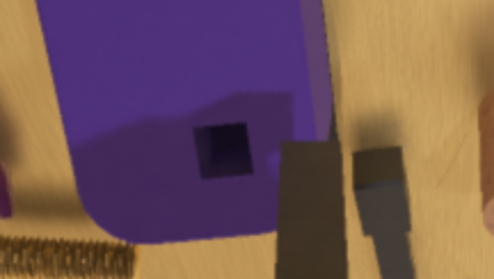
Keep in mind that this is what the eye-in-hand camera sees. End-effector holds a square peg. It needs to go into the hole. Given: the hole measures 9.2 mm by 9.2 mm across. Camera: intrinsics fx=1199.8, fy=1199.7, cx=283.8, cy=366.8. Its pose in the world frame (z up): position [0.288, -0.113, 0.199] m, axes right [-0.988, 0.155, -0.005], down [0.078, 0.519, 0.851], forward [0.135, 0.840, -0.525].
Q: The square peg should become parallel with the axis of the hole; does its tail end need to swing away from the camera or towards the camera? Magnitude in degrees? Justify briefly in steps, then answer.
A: Tip at (311, 168)
20 mm back along its center line: (311, 235)
If it were straight, that would be at (301, 217)
The difference has a component of 14.1 px away from the camera
At about 7.14 px/mm, that's 14.1 / 7.14 = 2.0 mm
Its tail end leans asin(2.0 / 20) = 6° that way, so its tip points towards the camera
=> 6 deg towards
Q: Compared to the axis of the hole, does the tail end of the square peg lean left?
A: no
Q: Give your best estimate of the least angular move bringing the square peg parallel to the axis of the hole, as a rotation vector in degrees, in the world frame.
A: [8, 2, 1]
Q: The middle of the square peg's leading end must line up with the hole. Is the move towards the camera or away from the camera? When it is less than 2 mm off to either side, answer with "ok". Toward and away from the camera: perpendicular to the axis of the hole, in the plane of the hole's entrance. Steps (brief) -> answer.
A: Tip at (311, 168), hole at (223, 151)
Gap along the axis ≈ 26.7 mm
Pushed straight in, it lands at (321, 116)
Its miss has a component of 63.0 px towards the camera
Scale that way ≈ 5.8 px/mm
Offset = 63.0 / 5.8 = 10.9 mm
=> away
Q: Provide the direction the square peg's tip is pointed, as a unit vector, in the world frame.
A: [0.05, 0.39, -0.92]
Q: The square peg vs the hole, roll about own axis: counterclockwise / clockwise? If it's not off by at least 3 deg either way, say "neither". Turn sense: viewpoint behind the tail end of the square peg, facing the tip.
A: clockwise
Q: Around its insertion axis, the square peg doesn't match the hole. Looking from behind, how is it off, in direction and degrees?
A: Clockwise by 7°
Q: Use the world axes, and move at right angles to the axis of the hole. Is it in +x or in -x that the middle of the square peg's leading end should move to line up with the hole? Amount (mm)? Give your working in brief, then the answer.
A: Move right ≈ -13.9 mm, along [-0.91, 0.36, 0.21]
Move away from the camera ≈ 10.9 mm, along [0.42, 0.78, 0.46]
x: -13.9 × -0.91 + 10.9 × 0.42 = 17.2 mm
=> 17.2 mm +x
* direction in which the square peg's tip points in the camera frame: [0.02, -0.57, 0.82]
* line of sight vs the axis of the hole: 19 deg
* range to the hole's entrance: 20.6 cm
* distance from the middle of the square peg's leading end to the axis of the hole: 17.6 mm
